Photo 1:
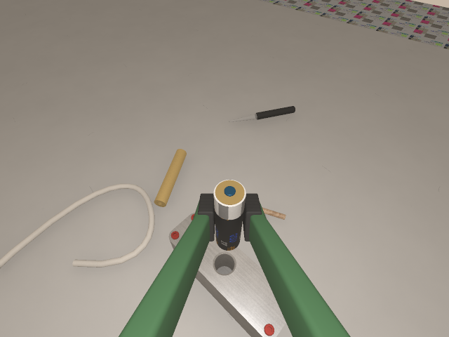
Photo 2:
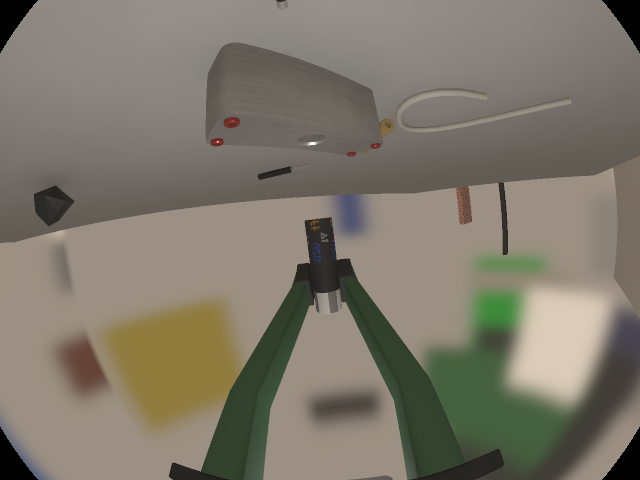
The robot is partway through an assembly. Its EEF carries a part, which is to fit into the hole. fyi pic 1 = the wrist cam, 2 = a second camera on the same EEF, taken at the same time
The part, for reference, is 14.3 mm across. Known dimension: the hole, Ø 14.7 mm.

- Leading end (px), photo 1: [228, 239]
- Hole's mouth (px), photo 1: [224, 263]
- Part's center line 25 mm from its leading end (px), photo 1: [228, 219]
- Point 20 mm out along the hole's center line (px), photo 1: [224, 253]
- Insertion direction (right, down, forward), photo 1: [0.00, 0.63, 0.78]
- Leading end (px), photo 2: [318, 218]
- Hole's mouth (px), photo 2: [311, 140]
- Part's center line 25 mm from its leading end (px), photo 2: [323, 265]
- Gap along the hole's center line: 42 mm
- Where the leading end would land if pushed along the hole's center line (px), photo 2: [308, 140]
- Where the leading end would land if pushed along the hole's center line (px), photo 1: [227, 263]

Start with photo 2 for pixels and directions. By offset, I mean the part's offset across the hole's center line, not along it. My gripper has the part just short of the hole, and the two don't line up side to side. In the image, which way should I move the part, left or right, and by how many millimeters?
Right, 2 mm

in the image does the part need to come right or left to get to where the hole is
right

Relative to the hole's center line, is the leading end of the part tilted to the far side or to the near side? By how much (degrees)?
0 degrees

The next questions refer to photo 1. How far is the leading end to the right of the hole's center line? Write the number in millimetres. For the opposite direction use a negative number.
2

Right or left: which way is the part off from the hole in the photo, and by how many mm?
Right, 2 mm
